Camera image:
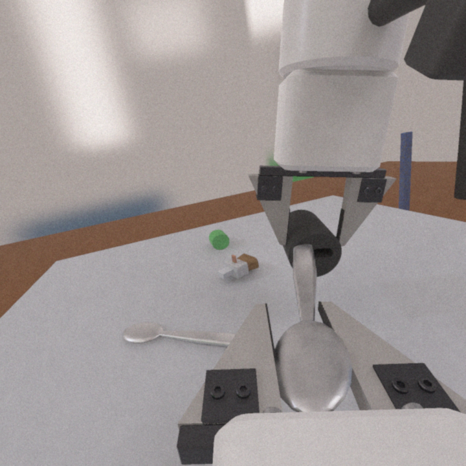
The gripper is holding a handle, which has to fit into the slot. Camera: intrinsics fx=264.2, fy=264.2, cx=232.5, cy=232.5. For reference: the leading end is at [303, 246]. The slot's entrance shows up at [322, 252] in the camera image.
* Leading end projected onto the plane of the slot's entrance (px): [302, 245]
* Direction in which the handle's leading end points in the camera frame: [0.22, -0.36, 0.91]
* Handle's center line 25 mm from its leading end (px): [303, 263]
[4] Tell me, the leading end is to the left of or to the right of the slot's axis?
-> Left
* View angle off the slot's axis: 32 deg
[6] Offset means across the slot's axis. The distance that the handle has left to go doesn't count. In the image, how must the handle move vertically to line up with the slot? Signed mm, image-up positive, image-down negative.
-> -6 mm
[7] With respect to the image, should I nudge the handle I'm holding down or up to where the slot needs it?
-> down
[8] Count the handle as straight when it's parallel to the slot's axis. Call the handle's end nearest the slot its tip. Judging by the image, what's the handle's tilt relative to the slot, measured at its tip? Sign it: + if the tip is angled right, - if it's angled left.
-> 12°
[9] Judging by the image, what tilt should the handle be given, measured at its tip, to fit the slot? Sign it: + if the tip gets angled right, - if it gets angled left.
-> -12°
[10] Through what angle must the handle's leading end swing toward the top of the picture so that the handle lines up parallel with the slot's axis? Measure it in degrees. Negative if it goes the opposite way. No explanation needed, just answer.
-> 0
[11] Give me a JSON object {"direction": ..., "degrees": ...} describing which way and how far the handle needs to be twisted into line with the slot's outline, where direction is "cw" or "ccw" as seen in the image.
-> {"direction": "cw", "degrees": 14}
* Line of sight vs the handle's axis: 24 deg
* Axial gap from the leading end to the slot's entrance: 2 mm
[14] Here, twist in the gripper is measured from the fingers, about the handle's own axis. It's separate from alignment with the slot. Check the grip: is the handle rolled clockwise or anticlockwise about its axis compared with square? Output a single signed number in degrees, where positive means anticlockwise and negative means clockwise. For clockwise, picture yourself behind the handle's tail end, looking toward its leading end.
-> 12
